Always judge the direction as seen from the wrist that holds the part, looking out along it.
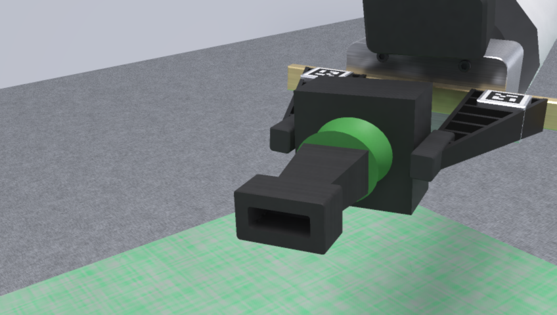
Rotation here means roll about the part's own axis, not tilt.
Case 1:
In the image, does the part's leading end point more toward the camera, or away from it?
Toward

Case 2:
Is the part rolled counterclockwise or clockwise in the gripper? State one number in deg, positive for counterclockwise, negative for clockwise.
-3.3
